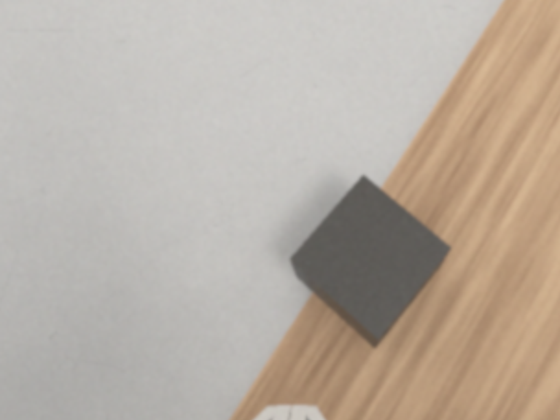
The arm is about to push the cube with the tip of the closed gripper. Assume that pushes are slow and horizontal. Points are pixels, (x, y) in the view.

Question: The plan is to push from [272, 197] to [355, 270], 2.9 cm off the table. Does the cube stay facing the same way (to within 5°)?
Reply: No.
